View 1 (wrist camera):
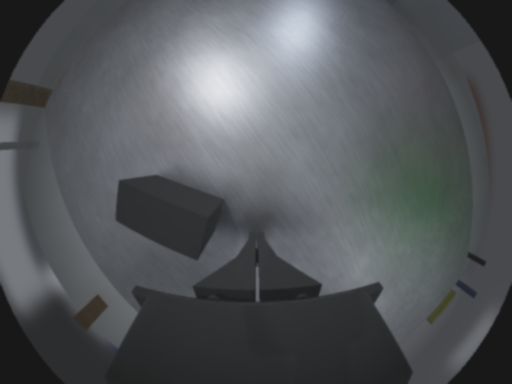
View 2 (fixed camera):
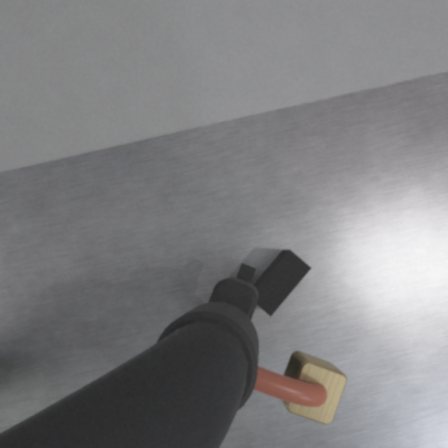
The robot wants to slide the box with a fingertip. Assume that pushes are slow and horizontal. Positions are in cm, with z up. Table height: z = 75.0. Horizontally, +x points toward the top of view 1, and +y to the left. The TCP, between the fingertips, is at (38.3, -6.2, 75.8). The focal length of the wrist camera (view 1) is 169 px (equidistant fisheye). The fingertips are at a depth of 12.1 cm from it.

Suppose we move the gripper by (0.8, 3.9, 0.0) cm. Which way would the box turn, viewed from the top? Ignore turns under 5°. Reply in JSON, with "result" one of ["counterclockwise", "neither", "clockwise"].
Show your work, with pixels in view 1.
The push goes from (256, 241) to (204, 230).
In view 1, it goes mostly left.
The center of mass is at (171, 209). Projected to the push's height, it's at (180, 204).
The push's line passes below the center of mass.
Pushing left, below the center of mass, turns it clockwise.
Answer: {"result": "clockwise"}

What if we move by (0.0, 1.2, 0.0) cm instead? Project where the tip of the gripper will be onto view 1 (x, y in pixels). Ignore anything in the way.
(240, 241)

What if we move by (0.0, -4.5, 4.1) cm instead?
(337, 268)
